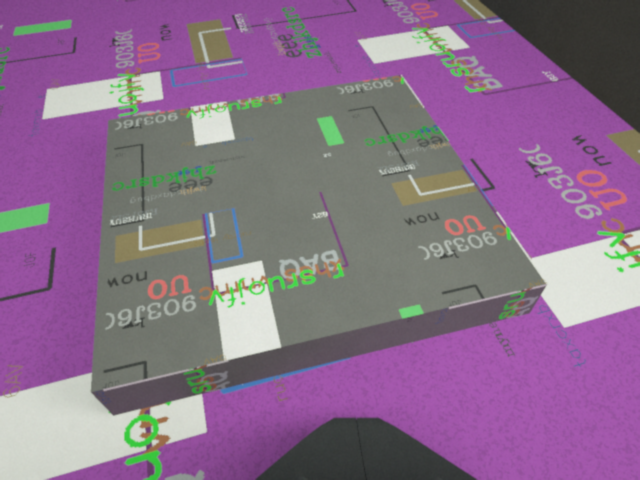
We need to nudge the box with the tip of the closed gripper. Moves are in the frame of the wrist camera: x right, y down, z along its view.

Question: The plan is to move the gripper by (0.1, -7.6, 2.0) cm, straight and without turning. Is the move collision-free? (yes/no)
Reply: yes
